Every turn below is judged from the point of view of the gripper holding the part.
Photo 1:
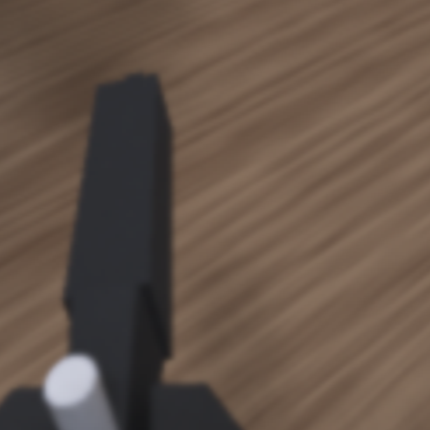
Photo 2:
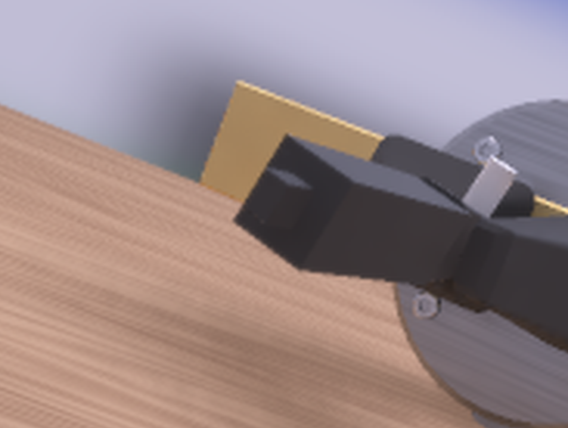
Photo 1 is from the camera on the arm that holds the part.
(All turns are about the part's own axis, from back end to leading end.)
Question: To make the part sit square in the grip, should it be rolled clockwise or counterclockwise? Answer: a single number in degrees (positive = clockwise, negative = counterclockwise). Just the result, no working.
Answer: 12
